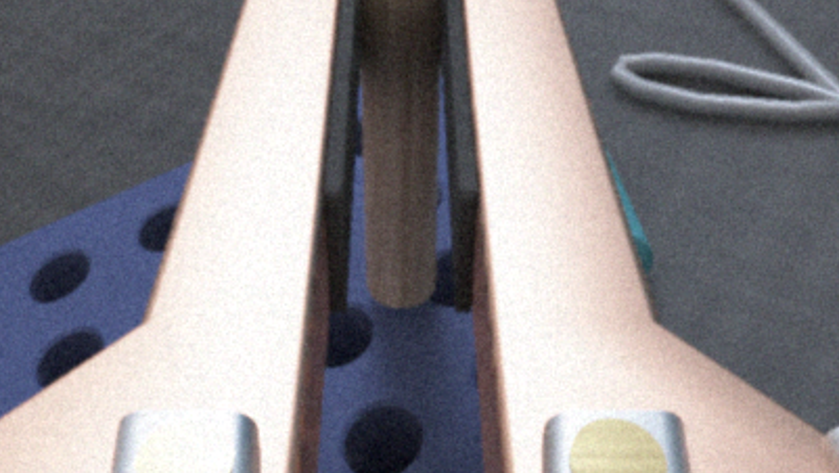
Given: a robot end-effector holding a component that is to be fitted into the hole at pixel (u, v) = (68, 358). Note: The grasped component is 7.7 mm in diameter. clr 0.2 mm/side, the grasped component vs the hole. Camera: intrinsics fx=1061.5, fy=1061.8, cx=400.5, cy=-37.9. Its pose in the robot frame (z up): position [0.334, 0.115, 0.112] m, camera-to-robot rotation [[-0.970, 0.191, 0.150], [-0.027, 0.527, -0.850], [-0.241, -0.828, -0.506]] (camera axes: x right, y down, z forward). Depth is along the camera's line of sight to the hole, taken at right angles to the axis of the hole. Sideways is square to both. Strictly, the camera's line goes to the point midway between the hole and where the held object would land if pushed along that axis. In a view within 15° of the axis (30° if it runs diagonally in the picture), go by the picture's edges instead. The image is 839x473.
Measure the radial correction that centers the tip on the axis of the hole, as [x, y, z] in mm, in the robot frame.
[39.8, 2.3, 0.0]
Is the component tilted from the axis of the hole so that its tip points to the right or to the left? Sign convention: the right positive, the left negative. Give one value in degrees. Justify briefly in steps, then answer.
Tip at [400, 280]
30 mm back along its center line: [400, 58]
If it were straight, that would be at [325, 68]
The difference has a component of 67.8 px to the right
At about 10.25 px/mm, that's 67.8 / 10.25 = 6.6 mm
Its top leans asin(6.6 / 30) = 13° that way, so its tip points to the left
Final answer: -13
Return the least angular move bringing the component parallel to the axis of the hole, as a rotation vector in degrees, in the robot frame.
[-1, 14, 0]
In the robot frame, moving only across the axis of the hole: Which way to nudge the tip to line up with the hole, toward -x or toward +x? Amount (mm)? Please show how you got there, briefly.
Move to the right ≈ -35.9 mm, along [-0.88, -0.48, 0.00]
Move further from the camera ≈ 17.3 mm, along [0.48, -0.88, 0.00]
x: -35.9 × -0.88 + 17.3 × 0.48 = 39.9 mm
Final answer: +x, 39.9 mm
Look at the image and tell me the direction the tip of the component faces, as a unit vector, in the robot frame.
[0.24, 0.02, -0.97]
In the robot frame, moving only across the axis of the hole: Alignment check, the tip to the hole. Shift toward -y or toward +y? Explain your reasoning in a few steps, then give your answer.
Move to the right ≈ -35.9 mm, along [-0.88, -0.48, 0.00]
Move further from the camera ≈ 17.3 mm, along [0.48, -0.88, 0.00]
y: -35.9 × -0.48 + 17.3 × -0.88 = 2.0 mm
Final answer: +y
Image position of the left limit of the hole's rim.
[35, 376]
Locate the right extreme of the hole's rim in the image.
[101, 340]
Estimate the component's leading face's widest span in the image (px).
70 px
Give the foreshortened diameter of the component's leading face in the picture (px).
53 px
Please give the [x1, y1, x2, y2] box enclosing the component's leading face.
[366, 254, 435, 307]
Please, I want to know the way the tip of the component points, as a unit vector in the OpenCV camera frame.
[0.00, 0.86, 0.51]
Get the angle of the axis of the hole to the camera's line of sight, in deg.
48°
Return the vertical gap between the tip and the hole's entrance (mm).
2.0 mm
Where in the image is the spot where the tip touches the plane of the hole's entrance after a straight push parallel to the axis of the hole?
[405, 292]
